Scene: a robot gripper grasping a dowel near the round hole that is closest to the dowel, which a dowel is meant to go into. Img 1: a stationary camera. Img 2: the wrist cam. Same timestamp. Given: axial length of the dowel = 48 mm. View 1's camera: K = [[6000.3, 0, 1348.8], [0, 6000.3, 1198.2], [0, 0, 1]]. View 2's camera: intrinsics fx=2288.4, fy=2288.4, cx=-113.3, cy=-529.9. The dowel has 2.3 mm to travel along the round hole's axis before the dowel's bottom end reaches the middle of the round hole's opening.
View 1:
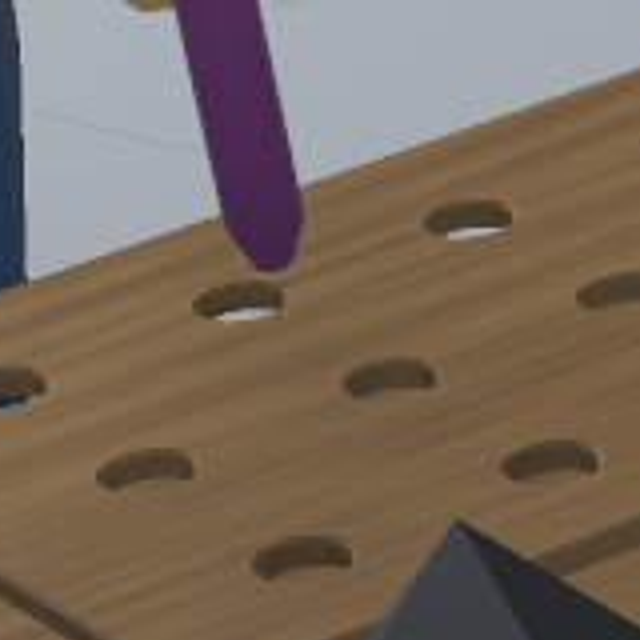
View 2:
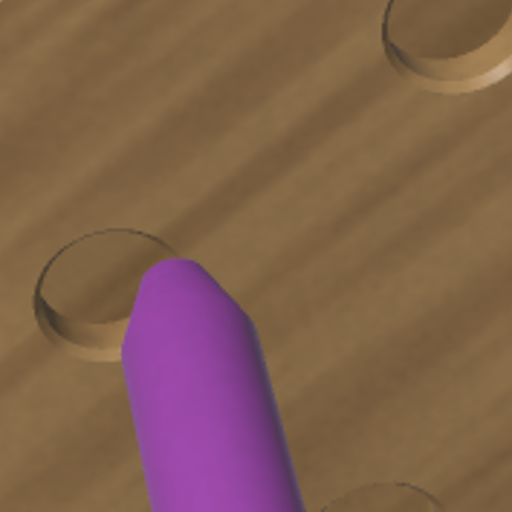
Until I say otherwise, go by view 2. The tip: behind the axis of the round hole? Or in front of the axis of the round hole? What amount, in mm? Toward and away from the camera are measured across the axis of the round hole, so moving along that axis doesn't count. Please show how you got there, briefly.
View 2: tip at [174, 283], round hole at [112, 296]
View 1: tip at [273, 261], round hole at [241, 300]
Let g be the gap along the axis, d the offset away from view 2's camera, and s the offset to the right in view 2
s ≈ 3.2 mm
In view 2 it looks 0.2 mm out along the axis: 0.64 g + 0.77 d - 0.02 s = 0.2
In view 1 it looks 2.8 mm out along the axis: 0.92 g - 0.39 d + 0.02 s = 2.8
Solving: g = 2.3 mm, d = -1.6 mm
So: in front, 1.6 mm
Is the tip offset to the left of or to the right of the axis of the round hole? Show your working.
Tip at [174, 283], round hole at [112, 296]
Gap along the axis ≈ 2.3 mm
Pushed straight in, it lands at [165, 253]
Its miss has a component of 62.8 px to the right
Scale that way ≈ 19.61 px/mm
Offset = 62.8 / 19.61 = 3.2 mm
So: right
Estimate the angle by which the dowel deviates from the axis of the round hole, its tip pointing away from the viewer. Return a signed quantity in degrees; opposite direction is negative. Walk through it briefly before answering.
Tip at [174, 283]
10 mm back along its center line: [213, 450]
If it were straight, that would be at [219, 426]
The difference has a component of 23.4 px away from the viewer
At about 17.34 px/mm, that's 23.4 / 17.34 = 1.3 mm
Its rear end leans asin(1.3 / 10) = 7° that way, so its tip points toward the viewer
So: -7
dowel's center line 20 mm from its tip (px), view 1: [226, 49]
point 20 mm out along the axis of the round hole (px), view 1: [203, 73]
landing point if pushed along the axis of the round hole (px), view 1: [278, 287]
